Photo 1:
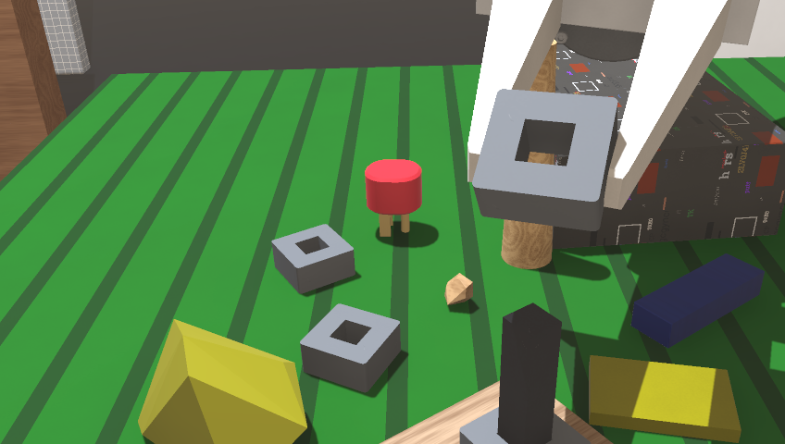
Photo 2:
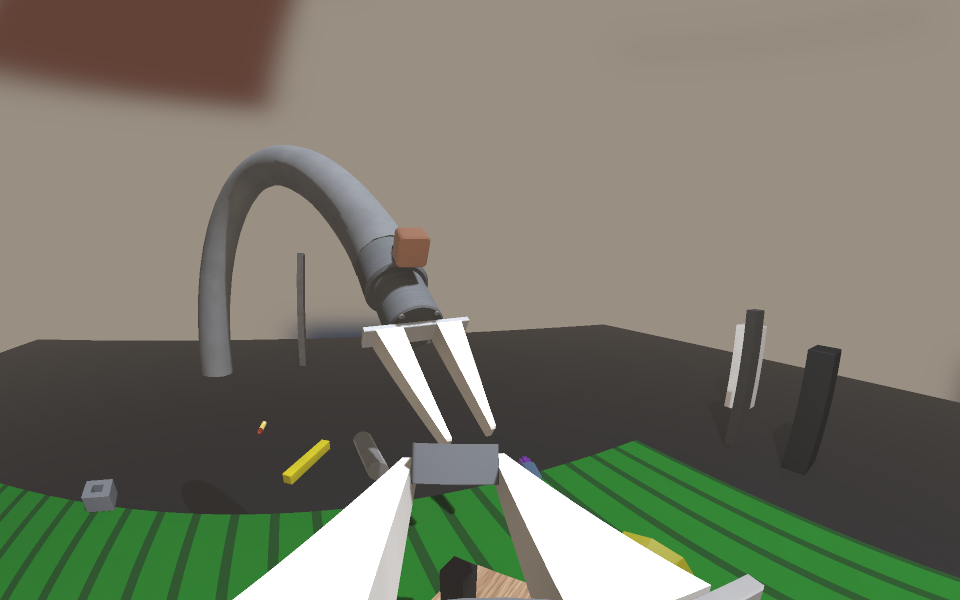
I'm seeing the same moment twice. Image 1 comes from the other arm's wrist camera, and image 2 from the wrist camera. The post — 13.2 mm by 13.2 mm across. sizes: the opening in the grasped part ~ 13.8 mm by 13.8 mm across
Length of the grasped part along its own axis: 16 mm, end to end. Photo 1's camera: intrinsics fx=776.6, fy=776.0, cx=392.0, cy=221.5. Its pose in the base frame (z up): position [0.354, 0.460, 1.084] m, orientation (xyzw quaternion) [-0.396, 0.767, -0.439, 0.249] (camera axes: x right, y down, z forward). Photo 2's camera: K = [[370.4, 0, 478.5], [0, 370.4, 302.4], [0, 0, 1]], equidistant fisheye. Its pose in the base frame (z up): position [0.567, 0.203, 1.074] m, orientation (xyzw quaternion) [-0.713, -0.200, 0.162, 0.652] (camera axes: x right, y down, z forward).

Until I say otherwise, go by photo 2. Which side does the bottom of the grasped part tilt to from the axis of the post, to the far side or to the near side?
Near side
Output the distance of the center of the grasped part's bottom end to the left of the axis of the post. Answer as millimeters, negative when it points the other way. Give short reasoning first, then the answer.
Bottom at (454, 484), post at (458, 568)
Gap along the axis ≈ 51.8 mm
Pushed straight on, it lands at (454, 567)
Its miss has a component of 4.4 px left
Scale that way ≈ 2.1 px/mm
Offset = 4.4 / 2.1 = 2.1 mm
Final answer: 2.1
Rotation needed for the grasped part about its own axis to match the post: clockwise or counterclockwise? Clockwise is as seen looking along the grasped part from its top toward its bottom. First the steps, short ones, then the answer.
Across its bottom, its midline runs from (413, 483) to (493, 484)
Matched to the post, that would run from (422, 482) to (489, 484)
So it's rolled about 35° counterclockwise
Final answer: Clockwise
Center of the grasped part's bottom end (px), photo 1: (549, 174)
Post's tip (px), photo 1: (532, 319)
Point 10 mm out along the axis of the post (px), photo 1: (533, 293)
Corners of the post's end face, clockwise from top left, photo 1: (502, 316), (533, 302), (562, 321), (531, 337)
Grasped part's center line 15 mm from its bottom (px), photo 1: (545, 144)
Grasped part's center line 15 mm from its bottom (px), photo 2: (454, 449)
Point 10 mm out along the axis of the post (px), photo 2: (458, 554)
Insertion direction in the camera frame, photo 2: [-0.03, 0.99, 0.10]
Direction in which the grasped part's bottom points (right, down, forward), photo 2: [0.01, 0.89, -0.45]
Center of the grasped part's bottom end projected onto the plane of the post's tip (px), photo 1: (538, 321)
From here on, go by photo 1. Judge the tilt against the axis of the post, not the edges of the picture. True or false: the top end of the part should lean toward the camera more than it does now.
False
